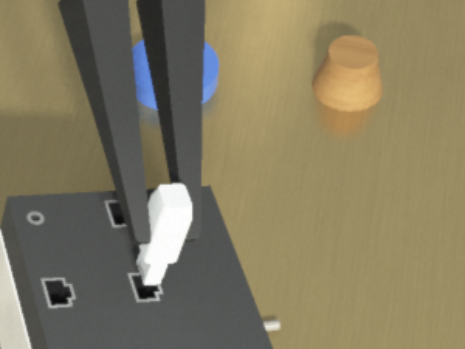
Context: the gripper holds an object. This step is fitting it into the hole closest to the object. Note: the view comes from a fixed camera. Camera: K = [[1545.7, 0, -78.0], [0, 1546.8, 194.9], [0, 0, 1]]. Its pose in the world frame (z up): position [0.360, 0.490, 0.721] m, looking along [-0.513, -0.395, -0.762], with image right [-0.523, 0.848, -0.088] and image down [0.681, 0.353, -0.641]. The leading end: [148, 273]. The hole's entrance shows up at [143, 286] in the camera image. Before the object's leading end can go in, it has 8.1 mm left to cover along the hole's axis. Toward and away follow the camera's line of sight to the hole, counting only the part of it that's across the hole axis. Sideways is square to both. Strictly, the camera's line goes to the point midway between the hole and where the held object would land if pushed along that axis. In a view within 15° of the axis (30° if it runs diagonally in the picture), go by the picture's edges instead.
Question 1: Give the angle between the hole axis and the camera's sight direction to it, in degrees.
41

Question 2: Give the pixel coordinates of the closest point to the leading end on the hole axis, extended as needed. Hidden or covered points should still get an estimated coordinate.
[148, 274]

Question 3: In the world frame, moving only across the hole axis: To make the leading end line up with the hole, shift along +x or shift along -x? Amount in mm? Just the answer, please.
0.3 mm +x

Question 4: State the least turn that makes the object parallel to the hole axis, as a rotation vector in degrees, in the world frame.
[0, 0, 0]

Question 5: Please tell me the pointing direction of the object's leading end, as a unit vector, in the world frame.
[0.13, -0.15, -0.98]

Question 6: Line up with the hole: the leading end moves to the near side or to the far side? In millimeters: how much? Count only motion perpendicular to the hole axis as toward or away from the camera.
0.3 mm to the near side

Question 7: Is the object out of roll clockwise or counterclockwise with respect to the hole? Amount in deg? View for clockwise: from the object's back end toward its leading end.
0°

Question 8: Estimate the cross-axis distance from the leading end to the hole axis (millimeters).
0.4
